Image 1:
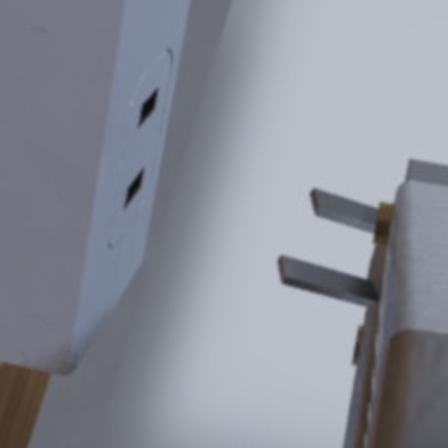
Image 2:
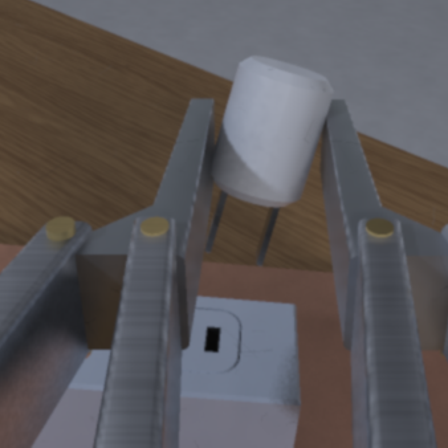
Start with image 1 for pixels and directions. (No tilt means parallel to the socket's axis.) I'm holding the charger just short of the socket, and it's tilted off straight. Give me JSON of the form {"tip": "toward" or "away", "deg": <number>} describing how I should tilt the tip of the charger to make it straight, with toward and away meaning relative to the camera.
{"tip": "away", "deg": 18}

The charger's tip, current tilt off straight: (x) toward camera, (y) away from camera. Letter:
x

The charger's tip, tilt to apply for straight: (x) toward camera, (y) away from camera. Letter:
y

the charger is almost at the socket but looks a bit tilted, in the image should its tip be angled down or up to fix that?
its tip should be angled down.

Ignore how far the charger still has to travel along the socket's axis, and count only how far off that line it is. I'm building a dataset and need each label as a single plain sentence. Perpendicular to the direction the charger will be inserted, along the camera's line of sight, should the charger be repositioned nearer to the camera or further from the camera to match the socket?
It should be repositioned nearer to the camera.

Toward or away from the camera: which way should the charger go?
Toward the camera

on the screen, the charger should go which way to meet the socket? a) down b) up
b
